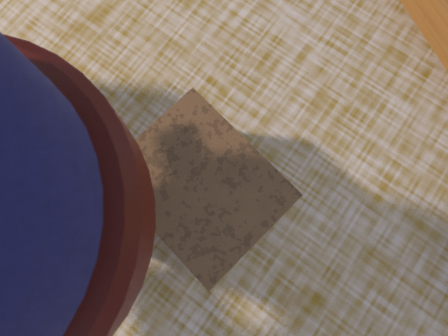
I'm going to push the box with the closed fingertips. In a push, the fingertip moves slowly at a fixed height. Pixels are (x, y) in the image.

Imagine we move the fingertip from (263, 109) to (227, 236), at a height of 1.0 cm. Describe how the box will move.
It slides, and turns clockwise by about 35° (seen from above).
